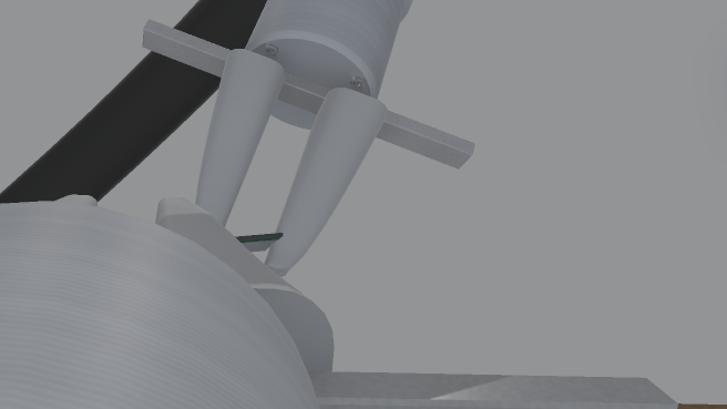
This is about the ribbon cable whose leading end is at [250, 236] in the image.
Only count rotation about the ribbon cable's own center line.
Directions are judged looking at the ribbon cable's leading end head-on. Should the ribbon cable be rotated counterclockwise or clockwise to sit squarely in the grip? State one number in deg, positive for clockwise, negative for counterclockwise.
27
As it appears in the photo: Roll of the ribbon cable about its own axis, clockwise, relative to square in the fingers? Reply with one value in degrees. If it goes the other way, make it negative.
-27
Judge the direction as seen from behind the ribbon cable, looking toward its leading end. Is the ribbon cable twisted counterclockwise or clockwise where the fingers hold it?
Clockwise
